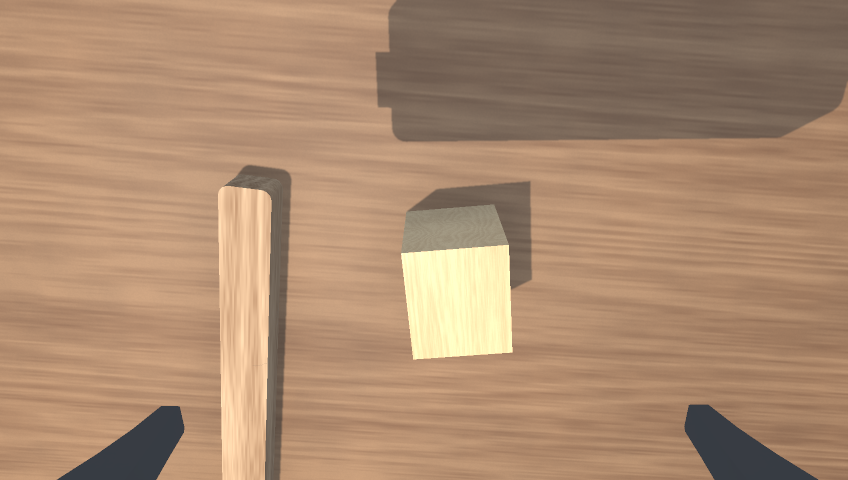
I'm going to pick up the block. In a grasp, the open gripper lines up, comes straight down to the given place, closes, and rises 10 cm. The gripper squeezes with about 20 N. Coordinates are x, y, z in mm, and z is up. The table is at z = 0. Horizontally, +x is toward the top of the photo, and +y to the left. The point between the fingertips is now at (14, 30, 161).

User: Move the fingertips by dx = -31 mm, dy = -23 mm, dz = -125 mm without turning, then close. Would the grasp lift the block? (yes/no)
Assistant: yes

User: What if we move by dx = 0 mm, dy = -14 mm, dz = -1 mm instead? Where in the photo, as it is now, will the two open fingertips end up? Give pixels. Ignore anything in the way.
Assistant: (249, 415) and (751, 413)

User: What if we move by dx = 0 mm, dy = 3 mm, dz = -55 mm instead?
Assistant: (247, 296) and (594, 294)
